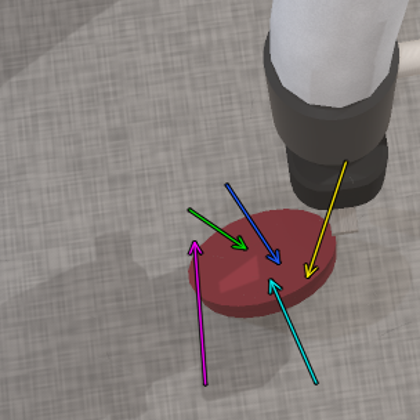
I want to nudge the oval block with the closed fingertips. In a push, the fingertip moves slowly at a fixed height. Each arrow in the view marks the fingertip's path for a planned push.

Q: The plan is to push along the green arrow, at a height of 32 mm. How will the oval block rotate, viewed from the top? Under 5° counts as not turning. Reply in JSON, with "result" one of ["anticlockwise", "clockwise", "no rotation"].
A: {"result": "no rotation"}
